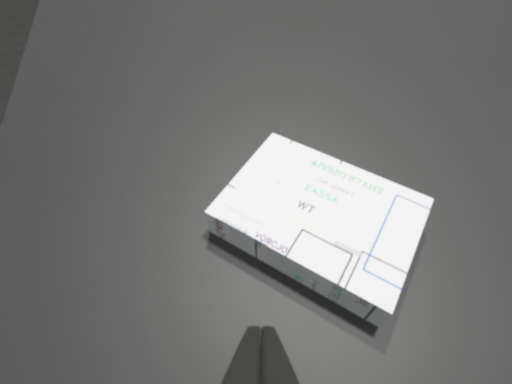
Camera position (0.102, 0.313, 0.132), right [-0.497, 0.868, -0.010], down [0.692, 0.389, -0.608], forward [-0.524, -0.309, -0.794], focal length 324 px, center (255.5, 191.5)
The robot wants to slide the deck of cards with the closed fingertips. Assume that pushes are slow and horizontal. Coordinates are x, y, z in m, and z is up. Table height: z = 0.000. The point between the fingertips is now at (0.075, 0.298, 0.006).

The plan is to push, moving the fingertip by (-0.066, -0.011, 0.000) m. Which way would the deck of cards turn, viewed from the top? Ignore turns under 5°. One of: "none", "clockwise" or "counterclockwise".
clockwise

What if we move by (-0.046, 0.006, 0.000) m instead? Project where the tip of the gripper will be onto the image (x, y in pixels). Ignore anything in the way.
(325, 241)

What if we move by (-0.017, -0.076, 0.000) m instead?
(136, 213)

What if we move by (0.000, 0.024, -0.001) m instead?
(320, 367)

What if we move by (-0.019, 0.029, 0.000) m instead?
(355, 325)
